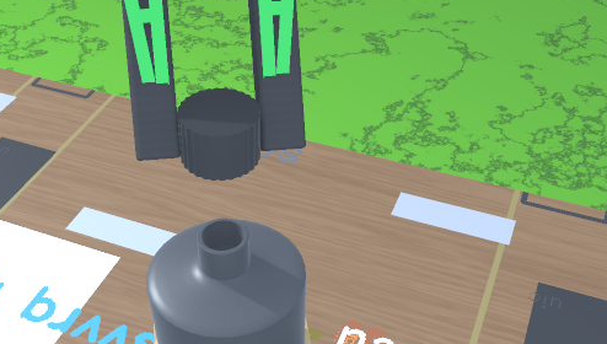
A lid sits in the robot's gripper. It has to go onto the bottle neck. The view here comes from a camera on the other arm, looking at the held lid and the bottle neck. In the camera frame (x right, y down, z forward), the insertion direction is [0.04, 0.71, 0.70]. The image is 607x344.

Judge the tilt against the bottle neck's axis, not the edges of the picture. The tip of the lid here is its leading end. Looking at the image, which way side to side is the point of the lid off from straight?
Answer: Left

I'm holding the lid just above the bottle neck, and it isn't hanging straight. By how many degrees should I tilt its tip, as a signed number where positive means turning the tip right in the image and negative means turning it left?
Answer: 2°

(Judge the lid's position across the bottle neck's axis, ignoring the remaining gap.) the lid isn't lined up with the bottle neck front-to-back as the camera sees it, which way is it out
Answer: back, away from the camera

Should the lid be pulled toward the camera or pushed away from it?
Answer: pulled
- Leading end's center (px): x=220, y=155
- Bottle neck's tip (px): x=222, y=235
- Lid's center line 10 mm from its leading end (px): x=219, y=118
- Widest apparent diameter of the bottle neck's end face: 52 px
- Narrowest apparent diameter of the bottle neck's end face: 36 px
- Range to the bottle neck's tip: 18.4 cm
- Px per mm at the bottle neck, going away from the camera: 2.9
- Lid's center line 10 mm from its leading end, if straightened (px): x=217, y=118
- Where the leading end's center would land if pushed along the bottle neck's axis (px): x=226, y=229
